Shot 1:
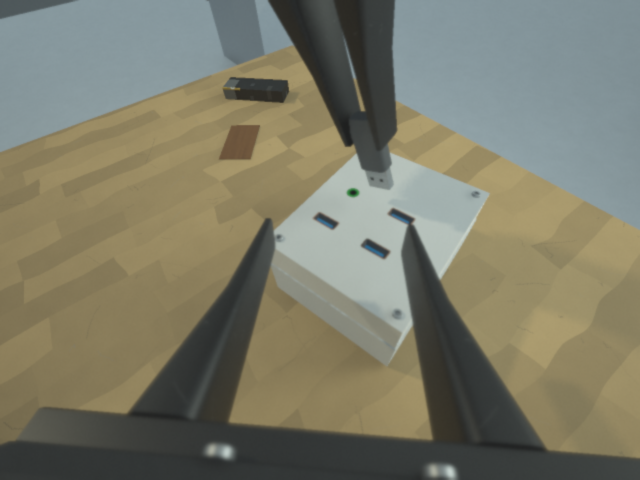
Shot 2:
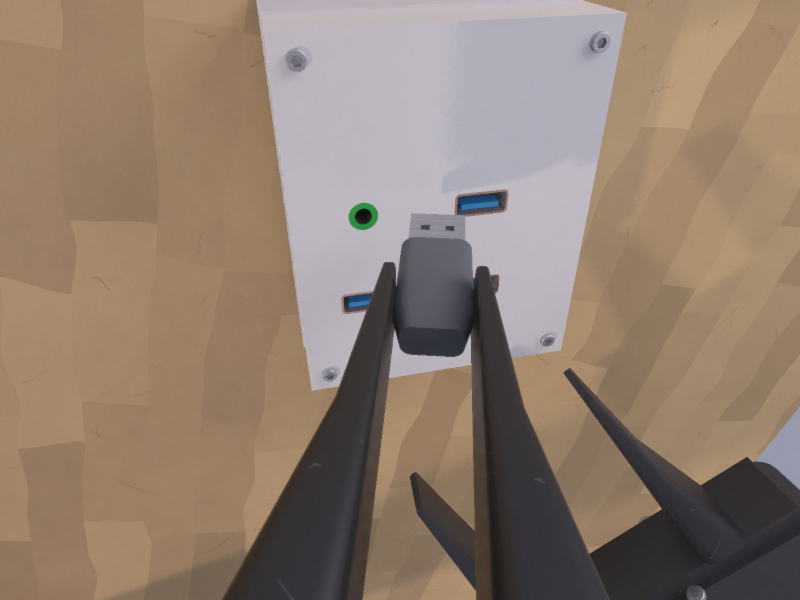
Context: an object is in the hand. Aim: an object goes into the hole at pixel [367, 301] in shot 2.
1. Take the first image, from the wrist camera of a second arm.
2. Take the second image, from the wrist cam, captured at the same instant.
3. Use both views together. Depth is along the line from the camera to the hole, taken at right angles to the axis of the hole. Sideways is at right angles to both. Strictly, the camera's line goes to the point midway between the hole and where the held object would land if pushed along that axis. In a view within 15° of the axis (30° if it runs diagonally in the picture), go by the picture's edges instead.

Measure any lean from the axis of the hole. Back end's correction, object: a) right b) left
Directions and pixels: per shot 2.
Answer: a
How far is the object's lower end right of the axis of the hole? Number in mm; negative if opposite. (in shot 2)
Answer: 23
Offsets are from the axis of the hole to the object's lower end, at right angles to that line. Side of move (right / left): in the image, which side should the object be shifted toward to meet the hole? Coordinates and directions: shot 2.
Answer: Left
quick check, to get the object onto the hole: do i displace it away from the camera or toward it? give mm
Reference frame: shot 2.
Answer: away from the camera, 20 mm
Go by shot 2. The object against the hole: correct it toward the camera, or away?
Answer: away
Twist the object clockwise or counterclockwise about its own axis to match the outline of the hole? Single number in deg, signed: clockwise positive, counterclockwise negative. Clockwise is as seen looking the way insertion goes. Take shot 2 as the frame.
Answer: 0.0
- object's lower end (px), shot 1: [381, 185]
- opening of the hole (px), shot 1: [325, 220]
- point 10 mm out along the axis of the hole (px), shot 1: [325, 207]
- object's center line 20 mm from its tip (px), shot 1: [372, 152]
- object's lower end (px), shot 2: [437, 222]
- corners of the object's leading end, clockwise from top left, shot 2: [411, 212], [465, 214], [463, 231], [411, 229]
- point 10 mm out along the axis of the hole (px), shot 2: [374, 323]
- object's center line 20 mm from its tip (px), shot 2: [435, 277]
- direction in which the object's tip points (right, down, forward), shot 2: [0.08, -0.65, 0.76]
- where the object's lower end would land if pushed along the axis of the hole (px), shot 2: [424, 200]
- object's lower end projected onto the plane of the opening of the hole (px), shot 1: [379, 201]
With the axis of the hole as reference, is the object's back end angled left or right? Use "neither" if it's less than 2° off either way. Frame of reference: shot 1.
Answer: left
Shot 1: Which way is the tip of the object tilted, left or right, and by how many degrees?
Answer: Right, 17.8 degrees
